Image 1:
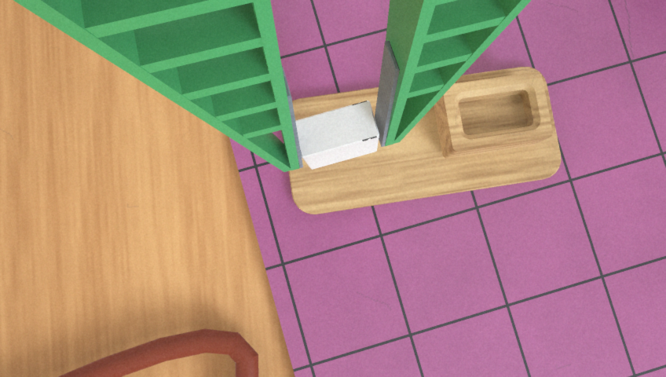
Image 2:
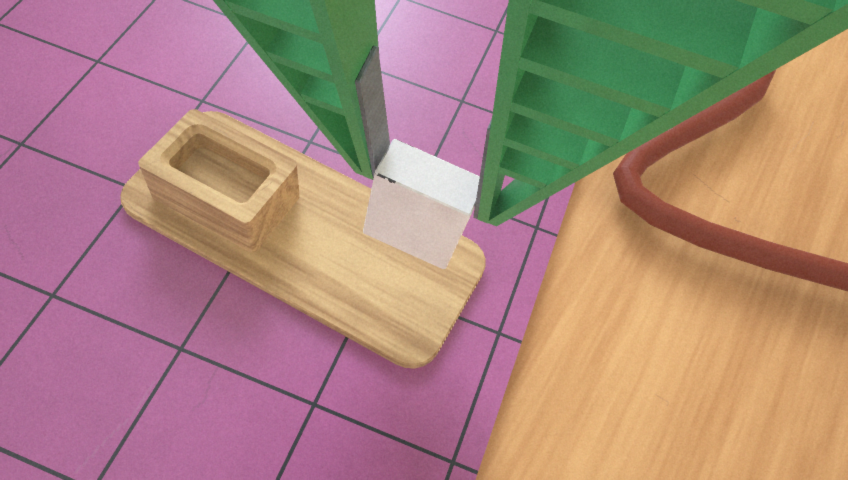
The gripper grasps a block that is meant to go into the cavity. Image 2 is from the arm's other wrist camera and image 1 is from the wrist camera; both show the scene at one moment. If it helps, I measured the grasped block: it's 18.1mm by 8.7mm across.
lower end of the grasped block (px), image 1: (339, 144)
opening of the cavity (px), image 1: (497, 111)
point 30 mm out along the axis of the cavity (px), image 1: (542, 77)
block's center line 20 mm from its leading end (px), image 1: (335, 130)
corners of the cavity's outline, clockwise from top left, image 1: (458, 97), (529, 87), (536, 124), (465, 134)
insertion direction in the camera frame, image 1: [-0.04, 0.10, 0.99]
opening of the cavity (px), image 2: (218, 163)
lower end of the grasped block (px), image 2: (411, 235)
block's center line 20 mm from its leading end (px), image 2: (429, 180)
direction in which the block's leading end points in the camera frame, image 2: [-0.19, 0.47, 0.86]
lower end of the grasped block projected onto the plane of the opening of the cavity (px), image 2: (409, 246)
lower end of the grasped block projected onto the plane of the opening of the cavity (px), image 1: (339, 147)
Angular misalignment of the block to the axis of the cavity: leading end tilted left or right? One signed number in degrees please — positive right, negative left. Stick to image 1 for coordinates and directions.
5
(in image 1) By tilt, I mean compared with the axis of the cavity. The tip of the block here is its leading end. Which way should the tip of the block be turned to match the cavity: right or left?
Left
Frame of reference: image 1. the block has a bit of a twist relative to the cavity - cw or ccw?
ccw
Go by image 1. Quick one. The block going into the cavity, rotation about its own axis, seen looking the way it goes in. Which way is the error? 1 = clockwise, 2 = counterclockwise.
2
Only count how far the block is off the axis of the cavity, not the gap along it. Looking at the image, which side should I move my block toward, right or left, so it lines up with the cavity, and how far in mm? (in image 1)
Right, 43.7 mm
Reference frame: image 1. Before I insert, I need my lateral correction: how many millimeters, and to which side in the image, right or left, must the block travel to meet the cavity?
43.7 mm, right
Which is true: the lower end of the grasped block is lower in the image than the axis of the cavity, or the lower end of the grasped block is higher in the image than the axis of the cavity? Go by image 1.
lower
